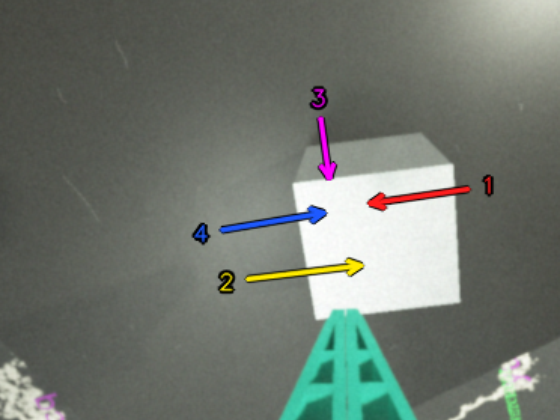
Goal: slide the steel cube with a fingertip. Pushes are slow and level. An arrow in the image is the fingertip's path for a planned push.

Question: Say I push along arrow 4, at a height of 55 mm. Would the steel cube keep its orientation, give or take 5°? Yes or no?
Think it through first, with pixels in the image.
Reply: The push goes from (222, 229) to (323, 213).
In the image, it goes mostly right.
The center of mass is at (374, 215). Projected to the push's height, it's at (378, 235).
The push's line passes above the center of mass.
Pushing right, above the center of mass, turns it clockwise.
Answer: No
